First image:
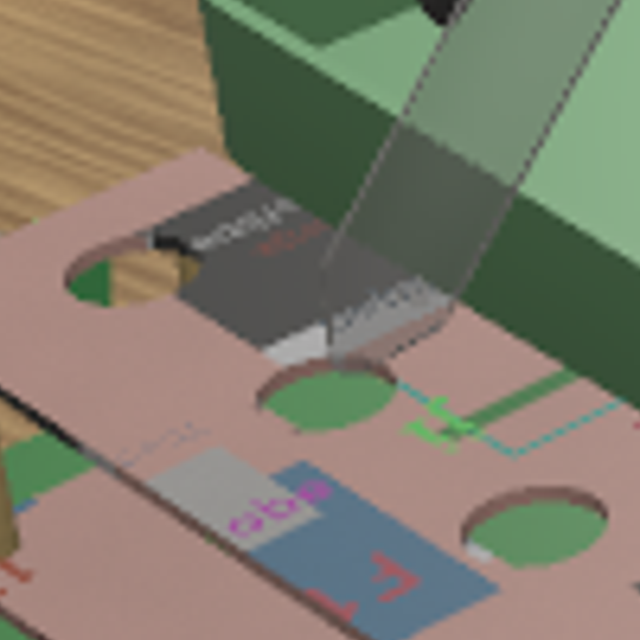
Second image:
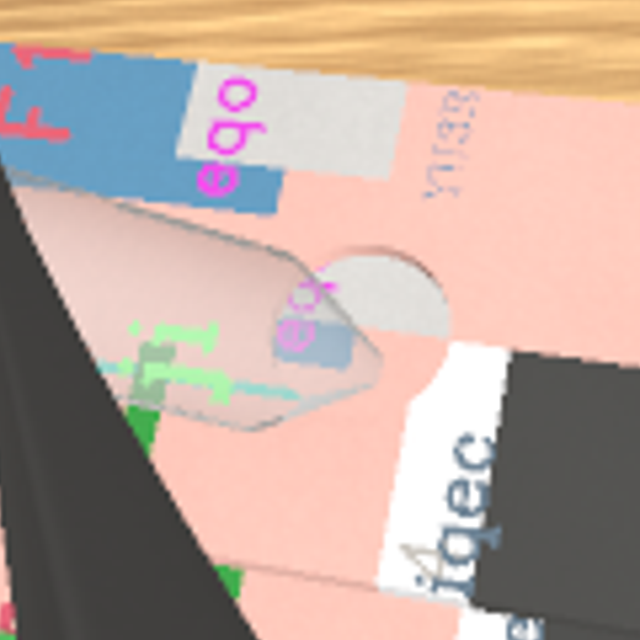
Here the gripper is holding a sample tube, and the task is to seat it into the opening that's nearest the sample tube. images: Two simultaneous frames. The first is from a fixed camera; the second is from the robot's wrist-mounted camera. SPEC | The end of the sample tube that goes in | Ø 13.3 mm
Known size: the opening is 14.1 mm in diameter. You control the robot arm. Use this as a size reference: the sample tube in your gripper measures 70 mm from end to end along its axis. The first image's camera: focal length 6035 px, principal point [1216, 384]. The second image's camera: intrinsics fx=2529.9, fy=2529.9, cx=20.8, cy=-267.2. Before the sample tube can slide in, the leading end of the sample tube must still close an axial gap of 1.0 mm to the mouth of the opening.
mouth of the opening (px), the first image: [325, 393]
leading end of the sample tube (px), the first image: [345, 365]
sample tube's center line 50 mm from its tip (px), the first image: [527, 25]
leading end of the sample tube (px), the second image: [366, 367]
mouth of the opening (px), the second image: [360, 328]
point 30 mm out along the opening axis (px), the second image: [278, 148]
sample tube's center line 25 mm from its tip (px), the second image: [128, 303]
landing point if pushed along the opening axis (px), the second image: [368, 373]
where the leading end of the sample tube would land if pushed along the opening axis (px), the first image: [346, 374]
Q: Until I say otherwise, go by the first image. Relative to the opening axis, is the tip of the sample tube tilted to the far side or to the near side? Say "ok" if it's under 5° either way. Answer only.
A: far side
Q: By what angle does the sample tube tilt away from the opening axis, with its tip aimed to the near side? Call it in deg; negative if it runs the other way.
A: -19.6
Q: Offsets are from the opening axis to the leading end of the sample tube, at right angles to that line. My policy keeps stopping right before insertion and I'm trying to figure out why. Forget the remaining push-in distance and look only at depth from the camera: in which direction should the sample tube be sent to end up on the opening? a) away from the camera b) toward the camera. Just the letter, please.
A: b
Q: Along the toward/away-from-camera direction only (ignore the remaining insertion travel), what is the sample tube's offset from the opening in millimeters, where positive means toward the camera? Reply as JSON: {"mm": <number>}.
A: {"mm": -3}
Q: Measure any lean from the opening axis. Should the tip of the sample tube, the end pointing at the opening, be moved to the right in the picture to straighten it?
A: Yes
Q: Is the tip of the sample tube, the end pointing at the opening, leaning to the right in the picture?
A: No
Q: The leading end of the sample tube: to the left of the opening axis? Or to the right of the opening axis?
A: right
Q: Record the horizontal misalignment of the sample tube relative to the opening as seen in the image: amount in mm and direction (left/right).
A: 2 mm right
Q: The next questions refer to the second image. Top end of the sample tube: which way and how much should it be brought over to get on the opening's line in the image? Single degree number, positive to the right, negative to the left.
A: 31.9°
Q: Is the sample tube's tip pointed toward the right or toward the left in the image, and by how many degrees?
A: Toward the right, 31.9°
